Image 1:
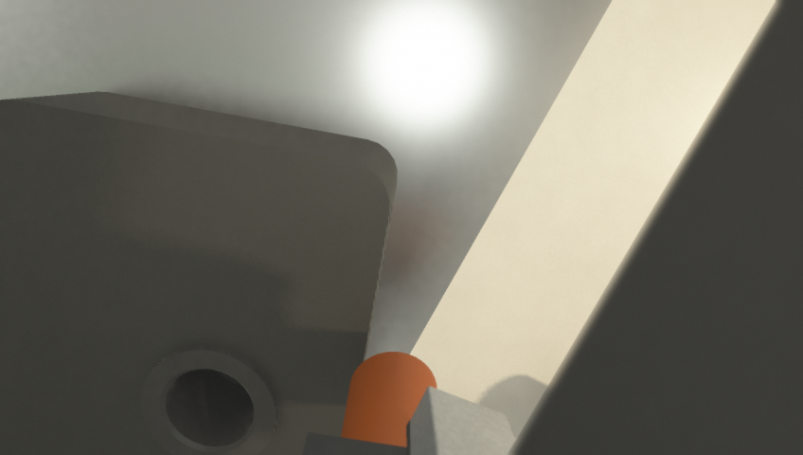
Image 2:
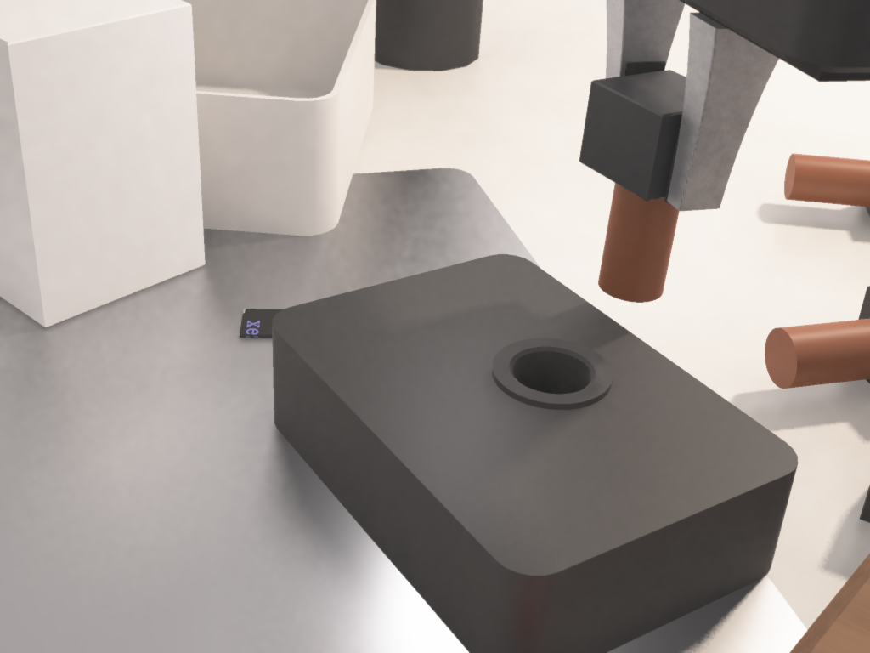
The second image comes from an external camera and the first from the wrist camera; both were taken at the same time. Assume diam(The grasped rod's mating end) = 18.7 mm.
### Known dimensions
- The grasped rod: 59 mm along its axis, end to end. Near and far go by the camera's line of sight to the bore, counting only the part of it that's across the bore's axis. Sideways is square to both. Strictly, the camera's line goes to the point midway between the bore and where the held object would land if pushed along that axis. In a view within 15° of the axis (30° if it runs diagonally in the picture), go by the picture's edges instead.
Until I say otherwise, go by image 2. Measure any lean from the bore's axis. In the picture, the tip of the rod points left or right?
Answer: left
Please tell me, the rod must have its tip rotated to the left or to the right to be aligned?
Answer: To the right.
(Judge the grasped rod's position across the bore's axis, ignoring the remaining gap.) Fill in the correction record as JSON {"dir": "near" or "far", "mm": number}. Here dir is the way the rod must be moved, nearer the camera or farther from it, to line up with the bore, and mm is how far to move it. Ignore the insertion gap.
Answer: {"dir": "near", "mm": 40.9}
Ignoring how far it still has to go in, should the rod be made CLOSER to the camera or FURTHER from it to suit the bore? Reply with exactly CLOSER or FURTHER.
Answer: CLOSER
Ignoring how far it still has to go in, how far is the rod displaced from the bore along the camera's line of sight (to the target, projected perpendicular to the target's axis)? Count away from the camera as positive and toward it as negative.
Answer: +40.9 mm
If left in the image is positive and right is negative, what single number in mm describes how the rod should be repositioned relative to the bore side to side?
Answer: +18.0 mm
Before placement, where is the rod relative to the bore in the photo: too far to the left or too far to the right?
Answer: It's too far to the right.
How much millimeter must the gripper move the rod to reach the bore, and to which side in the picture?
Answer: 18.0 mm to the left
